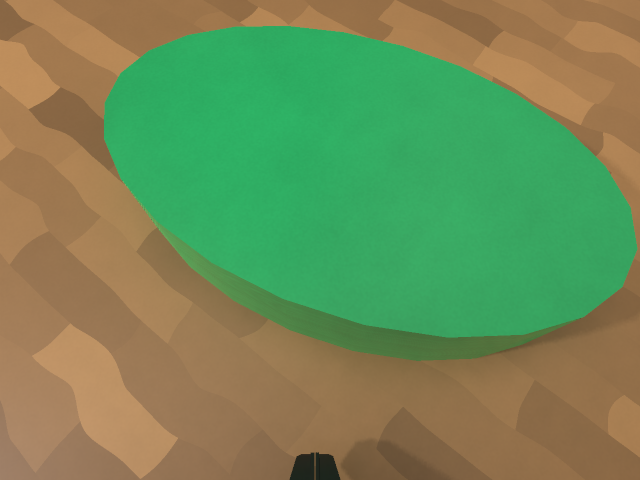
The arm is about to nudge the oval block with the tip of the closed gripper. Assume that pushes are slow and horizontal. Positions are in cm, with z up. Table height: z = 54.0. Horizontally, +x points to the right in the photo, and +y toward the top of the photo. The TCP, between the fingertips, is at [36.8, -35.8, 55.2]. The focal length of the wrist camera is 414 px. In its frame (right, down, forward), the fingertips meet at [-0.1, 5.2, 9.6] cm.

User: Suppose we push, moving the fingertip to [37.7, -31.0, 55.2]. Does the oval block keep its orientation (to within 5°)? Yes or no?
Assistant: Yes

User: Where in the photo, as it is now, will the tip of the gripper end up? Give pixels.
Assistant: [346, 268]
